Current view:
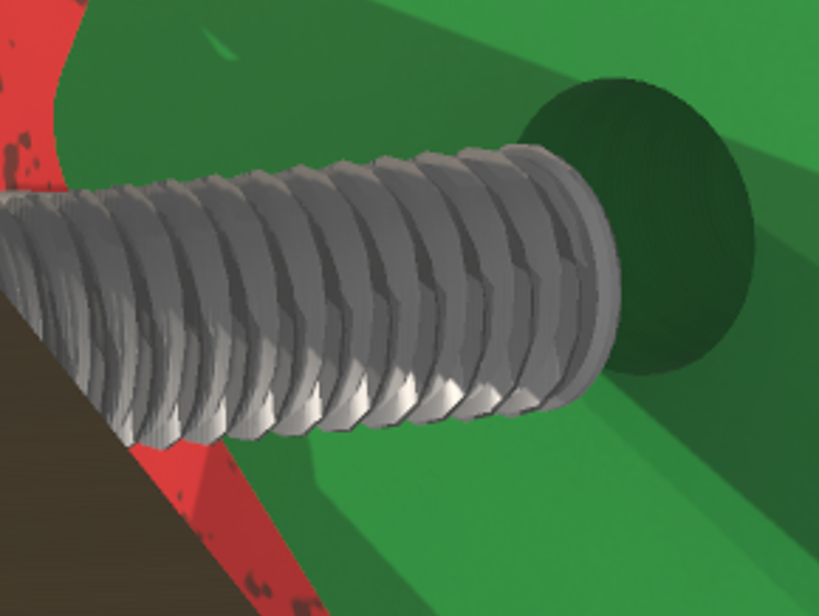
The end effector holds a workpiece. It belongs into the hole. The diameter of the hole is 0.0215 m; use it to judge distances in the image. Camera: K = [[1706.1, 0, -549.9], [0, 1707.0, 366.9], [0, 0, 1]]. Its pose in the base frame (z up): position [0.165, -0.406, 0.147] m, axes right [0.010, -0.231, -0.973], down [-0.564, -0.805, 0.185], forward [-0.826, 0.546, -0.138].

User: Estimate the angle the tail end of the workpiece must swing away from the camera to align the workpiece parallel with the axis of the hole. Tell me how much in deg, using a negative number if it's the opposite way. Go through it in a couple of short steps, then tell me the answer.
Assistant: If it were straight, the workpiece would be seen about 50° from end-on
It's seen about 58° from end-on
Its tail end leans 58 - 50 = 8° farther from the camera, so its tip points closer to the camera
So: -8
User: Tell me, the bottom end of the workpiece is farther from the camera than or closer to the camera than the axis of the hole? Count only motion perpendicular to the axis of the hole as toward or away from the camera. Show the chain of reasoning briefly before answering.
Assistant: Tip at (536, 278), hole at (618, 227)
Gap along the axis ≈ 4.9 mm
Pushed straight in, it lands at (595, 266)
Its miss has a component of 31.6 px farther from the camera
Scale that way ≈ 11.2 px/mm
Offset = 31.6 / 11.2 = 2.8 mm
So: farther
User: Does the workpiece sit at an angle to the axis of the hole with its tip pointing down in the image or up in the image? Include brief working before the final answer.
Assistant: Tip at (536, 278)
30 mm back along its center line: (123, 318)
If it were straight, that would be at (157, 354)
The difference has a component of 41.9 px up in the image
At about 14.04 px/mm, that's 41.9 / 14.04 = 3.0 mm
Its tail end leans asin(3.0 / 30) = 6° that way, so its tip points down in the image
So: down
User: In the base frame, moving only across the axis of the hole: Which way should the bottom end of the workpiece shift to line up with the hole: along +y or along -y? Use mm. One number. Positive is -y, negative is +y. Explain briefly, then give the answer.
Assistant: Move down in the image ≈ -2.4 mm, along [-0.50, -0.87, 0.00]
Move farther from the camera ≈ -2.8 mm, along [-0.87, 0.50, 0.00]
y: -2.4 × -0.87 + -2.8 × 0.5 = 0.7 mm
So: -0.7
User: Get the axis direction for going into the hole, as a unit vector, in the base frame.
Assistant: [0.00, 0.00, -1.00]
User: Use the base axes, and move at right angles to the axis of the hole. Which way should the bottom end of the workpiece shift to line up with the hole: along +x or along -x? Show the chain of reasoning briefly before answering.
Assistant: Move down in the image ≈ -2.4 mm, along [-0.50, -0.87, 0.00]
Move farther from the camera ≈ -2.8 mm, along [-0.87, 0.50, 0.00]
x: -2.4 × -0.5 + -2.8 × -0.87 = 3.6 mm
So: +x
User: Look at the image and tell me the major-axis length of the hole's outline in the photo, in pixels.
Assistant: 302 px
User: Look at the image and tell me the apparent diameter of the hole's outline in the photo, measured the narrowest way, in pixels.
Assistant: 245 px
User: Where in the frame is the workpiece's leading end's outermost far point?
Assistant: (464, 293)
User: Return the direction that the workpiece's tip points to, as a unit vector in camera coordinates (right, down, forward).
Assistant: [1.00, -0.10, -0.01]
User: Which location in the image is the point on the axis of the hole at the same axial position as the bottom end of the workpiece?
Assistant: (558, 239)
